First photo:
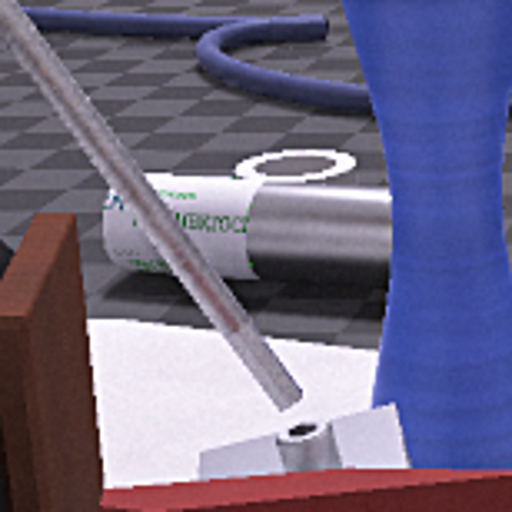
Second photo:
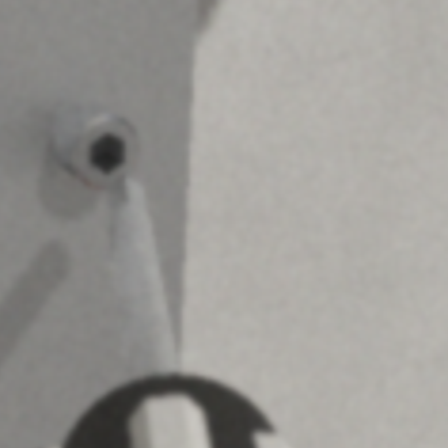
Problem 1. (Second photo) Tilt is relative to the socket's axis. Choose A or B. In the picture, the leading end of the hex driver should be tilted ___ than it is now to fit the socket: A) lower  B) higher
B
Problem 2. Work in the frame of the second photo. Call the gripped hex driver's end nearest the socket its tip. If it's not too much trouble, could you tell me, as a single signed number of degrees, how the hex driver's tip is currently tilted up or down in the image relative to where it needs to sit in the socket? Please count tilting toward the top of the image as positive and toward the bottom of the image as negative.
-4°
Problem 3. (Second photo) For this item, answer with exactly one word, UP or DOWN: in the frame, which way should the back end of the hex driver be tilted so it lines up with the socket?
DOWN
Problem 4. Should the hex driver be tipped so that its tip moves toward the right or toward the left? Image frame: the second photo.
Its tip should move toward the left.
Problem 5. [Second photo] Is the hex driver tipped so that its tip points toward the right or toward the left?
Its tip points toward the right.
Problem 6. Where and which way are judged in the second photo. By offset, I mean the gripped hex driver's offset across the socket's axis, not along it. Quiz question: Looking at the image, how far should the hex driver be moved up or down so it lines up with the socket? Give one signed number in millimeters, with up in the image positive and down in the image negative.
+2.4 mm
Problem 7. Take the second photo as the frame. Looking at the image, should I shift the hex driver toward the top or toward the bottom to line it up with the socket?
Shift it toward the top of the image.
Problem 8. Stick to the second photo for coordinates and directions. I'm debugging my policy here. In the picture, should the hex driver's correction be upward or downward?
Upward
